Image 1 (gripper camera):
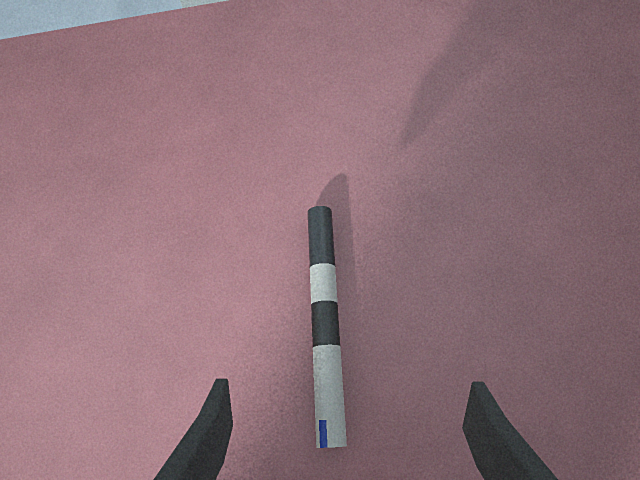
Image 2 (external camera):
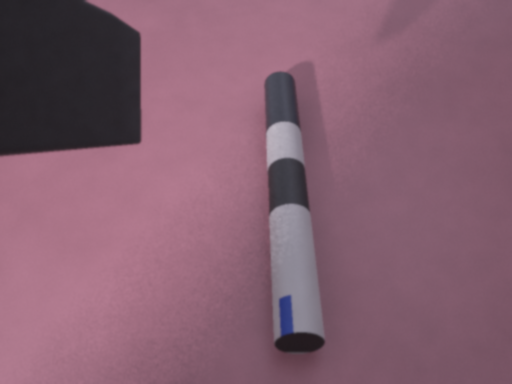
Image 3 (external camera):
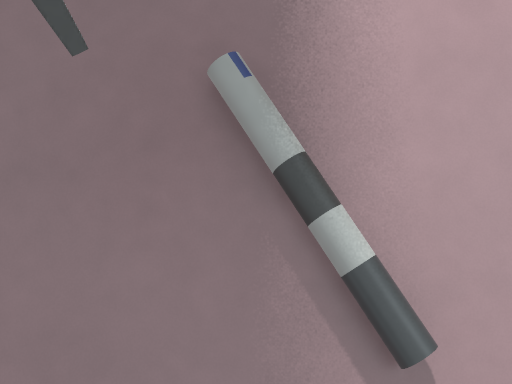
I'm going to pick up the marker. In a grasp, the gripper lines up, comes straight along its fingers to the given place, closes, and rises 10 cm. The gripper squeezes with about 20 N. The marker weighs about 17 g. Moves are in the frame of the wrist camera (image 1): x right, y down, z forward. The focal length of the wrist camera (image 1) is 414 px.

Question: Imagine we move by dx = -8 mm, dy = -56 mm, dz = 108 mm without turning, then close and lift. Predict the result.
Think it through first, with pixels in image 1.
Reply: Open fingertips: [254, 242] and [391, 244]
Their height above the table: 17 mm
Way in: clear.
The fingers overlap it by 12 mm from their tips.
Width at the pads: 15 mm
Once gripped, the pads press on it about 5° from head-on.
Weight: about 17 g
Center of mass: [324, 314]
The pads can hold that.
Answer: It's held firmly, and lifts cleanly.

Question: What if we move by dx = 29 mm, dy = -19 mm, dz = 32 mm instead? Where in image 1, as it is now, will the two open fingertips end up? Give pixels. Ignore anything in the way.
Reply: [312, 330] and [506, 332]

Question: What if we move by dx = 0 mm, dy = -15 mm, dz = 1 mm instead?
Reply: [231, 359] and [465, 361]

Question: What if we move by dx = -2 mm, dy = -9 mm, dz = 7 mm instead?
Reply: [229, 372] and [454, 374]
